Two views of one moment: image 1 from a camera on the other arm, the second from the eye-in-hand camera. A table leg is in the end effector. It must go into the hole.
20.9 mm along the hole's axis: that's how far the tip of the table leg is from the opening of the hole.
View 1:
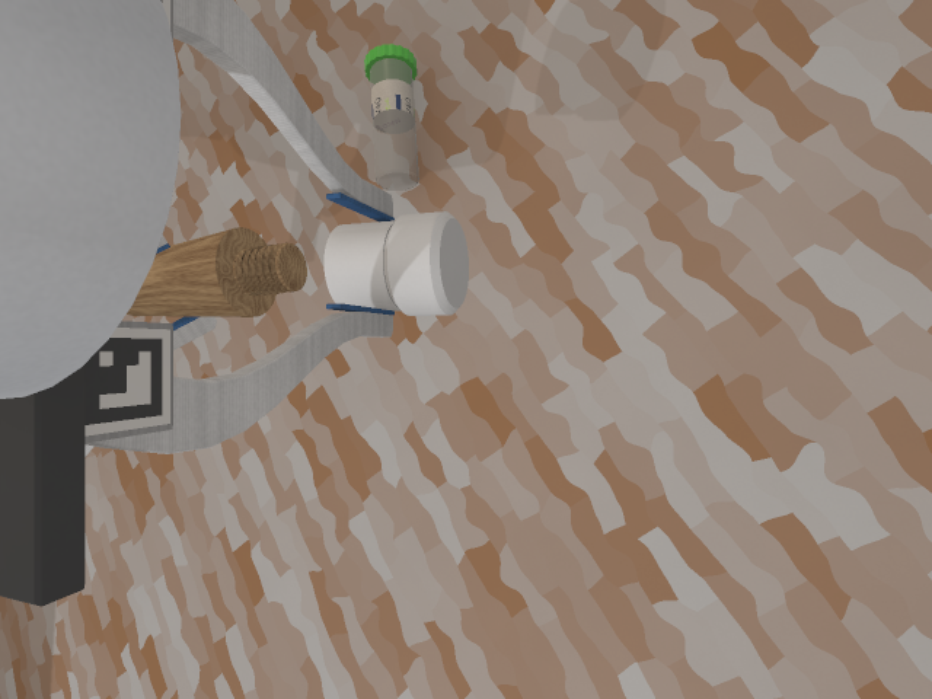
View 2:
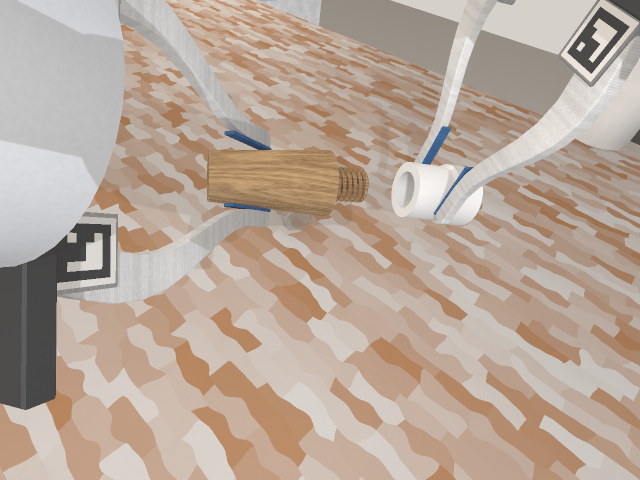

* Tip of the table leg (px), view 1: (293, 267)
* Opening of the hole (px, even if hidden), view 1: (348, 268)
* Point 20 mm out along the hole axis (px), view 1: (291, 271)
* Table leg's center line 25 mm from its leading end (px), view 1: (230, 275)
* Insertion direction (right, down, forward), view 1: [0.95, 0.01, -0.31]
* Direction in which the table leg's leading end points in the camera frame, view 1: [0.95, -0.06, -0.32]
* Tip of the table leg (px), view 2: (361, 185)
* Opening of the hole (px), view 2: (404, 189)
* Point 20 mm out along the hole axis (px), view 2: (365, 184)
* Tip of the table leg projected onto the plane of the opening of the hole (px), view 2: (401, 190)
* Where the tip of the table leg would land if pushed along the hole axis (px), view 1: (351, 264)

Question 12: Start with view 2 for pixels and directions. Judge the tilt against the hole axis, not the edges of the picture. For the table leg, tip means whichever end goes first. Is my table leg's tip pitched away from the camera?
Yes.

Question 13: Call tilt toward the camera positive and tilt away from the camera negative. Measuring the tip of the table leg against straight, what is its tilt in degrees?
-2°

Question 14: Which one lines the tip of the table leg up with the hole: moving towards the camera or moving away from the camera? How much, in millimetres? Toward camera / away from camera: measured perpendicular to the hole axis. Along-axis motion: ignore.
2.7 mm towards

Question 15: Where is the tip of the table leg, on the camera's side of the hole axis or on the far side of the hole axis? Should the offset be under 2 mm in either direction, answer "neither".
Far side

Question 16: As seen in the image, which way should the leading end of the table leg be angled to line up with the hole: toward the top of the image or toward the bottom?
bottom

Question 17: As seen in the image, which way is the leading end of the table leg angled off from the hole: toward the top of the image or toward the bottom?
top
